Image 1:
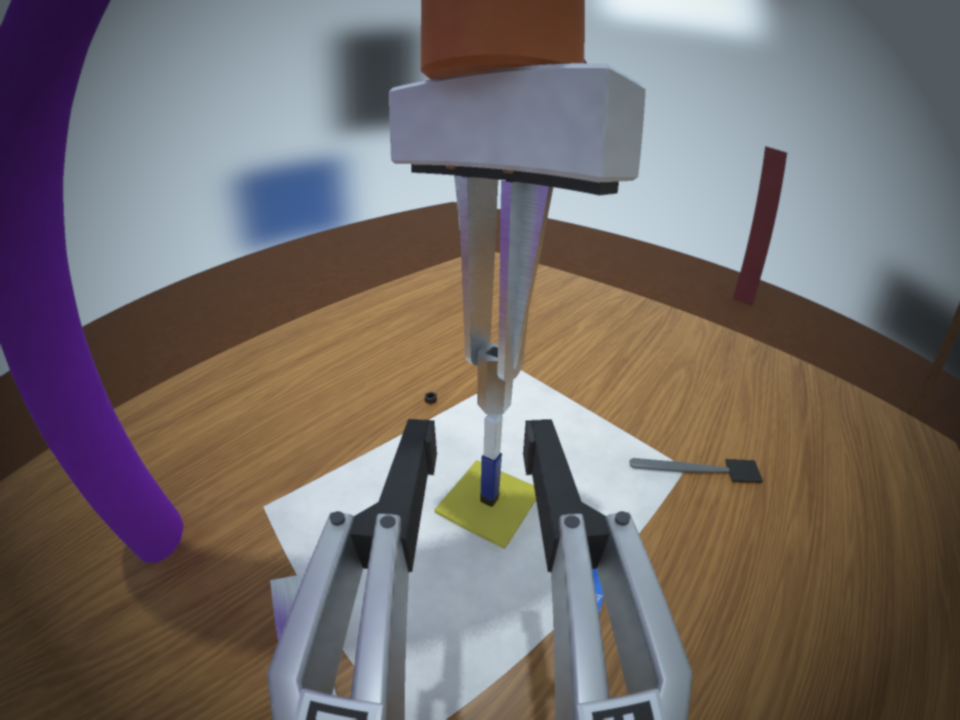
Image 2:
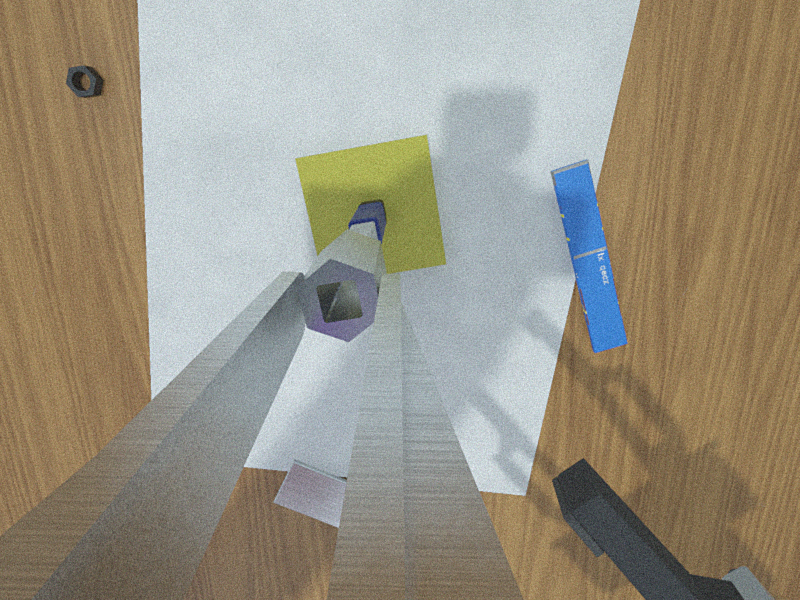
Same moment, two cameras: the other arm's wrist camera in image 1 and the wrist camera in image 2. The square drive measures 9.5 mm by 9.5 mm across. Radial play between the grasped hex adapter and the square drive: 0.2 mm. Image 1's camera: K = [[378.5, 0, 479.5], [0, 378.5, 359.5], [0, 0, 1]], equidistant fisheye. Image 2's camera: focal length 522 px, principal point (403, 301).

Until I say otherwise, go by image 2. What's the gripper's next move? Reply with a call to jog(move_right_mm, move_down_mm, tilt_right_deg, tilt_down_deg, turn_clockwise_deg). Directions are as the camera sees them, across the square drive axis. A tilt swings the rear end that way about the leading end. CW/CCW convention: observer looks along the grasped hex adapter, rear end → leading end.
jog(0.0, -0.1, 0, 0, 0)

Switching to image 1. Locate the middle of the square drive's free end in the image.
(493, 415)

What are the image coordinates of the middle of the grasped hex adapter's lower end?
(494, 405)

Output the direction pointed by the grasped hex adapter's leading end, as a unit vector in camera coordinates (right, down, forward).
[-0.02, 0.84, 0.55]

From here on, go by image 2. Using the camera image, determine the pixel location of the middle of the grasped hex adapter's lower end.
(354, 262)

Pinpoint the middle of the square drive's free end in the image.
(356, 256)

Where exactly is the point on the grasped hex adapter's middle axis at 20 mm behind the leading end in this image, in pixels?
(348, 279)

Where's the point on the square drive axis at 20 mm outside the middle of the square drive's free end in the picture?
(351, 271)

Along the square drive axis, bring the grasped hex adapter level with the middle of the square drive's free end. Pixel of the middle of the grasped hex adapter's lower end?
(356, 256)

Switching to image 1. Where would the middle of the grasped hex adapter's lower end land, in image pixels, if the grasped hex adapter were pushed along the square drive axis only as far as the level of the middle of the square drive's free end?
(493, 415)
